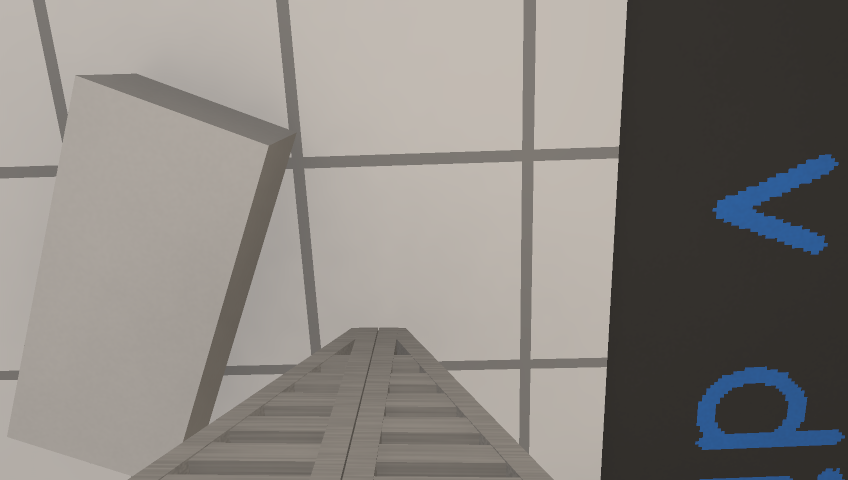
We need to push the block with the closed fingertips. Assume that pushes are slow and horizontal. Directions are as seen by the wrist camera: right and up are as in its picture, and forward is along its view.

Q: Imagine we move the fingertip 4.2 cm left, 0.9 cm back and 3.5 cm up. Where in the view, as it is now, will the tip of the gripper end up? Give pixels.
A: (106, 158)

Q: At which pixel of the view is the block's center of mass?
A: (153, 283)

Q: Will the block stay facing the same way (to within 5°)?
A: No

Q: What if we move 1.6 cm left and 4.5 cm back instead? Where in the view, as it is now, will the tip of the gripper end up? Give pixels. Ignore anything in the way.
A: (178, 468)
